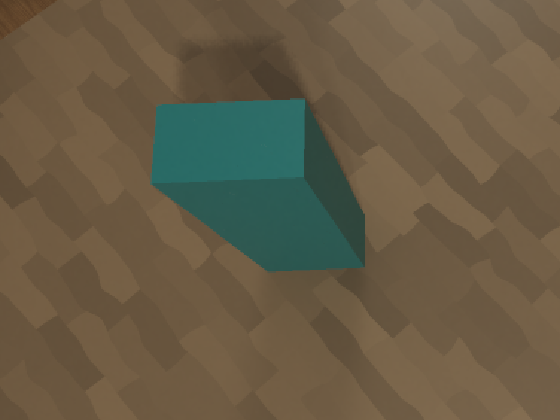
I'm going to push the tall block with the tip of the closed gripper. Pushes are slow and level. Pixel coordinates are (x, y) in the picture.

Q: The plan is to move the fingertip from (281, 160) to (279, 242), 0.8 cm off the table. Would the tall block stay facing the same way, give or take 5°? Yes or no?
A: No
